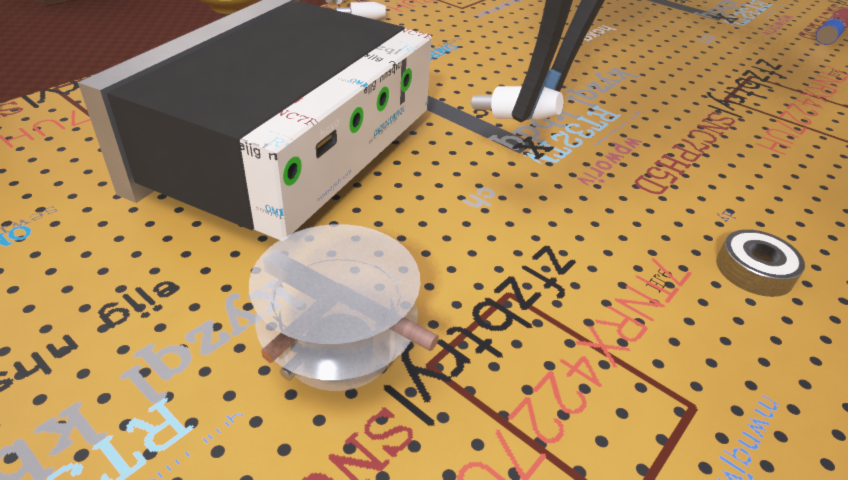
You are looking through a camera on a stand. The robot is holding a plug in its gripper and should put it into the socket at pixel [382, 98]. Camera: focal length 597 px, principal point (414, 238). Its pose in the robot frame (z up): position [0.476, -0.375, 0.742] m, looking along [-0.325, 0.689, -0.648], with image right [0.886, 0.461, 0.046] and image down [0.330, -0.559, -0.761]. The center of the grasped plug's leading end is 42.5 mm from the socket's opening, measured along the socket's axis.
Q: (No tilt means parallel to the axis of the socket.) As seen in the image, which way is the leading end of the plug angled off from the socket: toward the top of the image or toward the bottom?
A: bottom

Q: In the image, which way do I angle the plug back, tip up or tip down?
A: Tip up

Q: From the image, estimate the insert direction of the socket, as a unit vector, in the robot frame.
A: [-1.00, 0.00, 0.00]

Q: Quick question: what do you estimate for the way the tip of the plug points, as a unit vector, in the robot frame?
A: [-0.96, 0.06, -0.28]

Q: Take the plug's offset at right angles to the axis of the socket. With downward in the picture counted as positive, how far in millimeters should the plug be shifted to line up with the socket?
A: +8.6 mm

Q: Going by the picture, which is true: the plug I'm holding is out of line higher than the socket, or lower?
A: higher

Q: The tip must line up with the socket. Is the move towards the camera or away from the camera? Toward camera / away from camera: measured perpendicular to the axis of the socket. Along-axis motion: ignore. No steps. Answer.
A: Away

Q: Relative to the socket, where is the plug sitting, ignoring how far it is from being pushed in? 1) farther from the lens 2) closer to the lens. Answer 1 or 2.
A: 2

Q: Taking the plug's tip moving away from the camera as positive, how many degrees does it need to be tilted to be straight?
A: -11.2°

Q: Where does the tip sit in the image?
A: (472, 102)

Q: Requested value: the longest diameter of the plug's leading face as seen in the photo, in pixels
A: 10

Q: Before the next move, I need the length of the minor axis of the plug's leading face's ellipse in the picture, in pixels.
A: 5

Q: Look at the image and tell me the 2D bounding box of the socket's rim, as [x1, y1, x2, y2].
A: [379, 91, 386, 106]

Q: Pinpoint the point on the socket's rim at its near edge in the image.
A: (379, 98)

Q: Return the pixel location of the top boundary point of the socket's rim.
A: (384, 91)

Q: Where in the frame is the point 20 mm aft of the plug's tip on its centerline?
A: (520, 103)

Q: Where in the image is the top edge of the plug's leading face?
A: (473, 97)

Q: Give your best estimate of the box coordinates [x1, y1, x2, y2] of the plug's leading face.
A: [470, 97, 475, 107]

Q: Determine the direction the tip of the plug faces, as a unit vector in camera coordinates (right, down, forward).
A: [-0.84, -0.13, 0.53]

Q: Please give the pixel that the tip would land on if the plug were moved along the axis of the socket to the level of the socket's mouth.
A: (378, 75)

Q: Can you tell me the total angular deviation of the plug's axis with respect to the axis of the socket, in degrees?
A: 16.7

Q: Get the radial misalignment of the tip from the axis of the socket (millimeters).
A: 12.7
